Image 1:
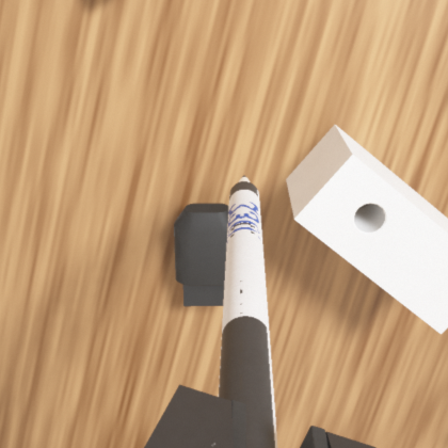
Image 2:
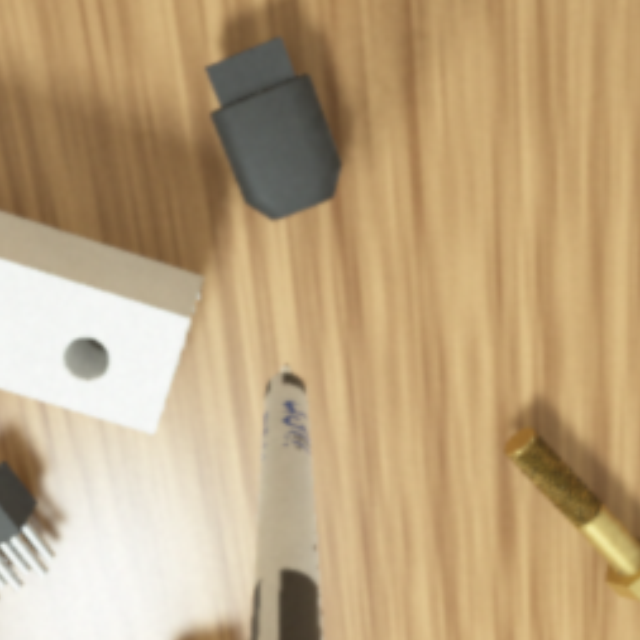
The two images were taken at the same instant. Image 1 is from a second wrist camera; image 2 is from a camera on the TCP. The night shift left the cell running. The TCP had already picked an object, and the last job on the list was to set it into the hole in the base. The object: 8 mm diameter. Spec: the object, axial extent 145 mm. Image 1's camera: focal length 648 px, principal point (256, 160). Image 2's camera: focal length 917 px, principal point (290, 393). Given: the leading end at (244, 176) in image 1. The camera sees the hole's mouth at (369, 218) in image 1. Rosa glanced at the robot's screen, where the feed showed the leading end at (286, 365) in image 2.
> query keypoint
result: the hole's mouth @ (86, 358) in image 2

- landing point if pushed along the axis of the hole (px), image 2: (286, 358)
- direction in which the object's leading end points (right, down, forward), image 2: [-0.01, -0.34, 0.94]
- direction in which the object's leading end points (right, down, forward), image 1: [-0.02, -0.28, 0.96]
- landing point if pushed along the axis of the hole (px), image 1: (244, 172)
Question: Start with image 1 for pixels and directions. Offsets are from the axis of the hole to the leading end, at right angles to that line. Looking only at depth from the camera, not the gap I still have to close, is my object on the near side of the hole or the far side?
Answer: It's on the near side.
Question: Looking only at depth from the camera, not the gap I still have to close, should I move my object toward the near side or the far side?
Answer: Toward the far side.
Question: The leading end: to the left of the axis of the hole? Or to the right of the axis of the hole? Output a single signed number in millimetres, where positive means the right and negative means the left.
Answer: -32.9
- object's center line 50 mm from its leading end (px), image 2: (286, 465)
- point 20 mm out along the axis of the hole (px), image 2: (64, 390)
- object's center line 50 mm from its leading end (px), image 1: (244, 245)
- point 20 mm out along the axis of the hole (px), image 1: (383, 244)
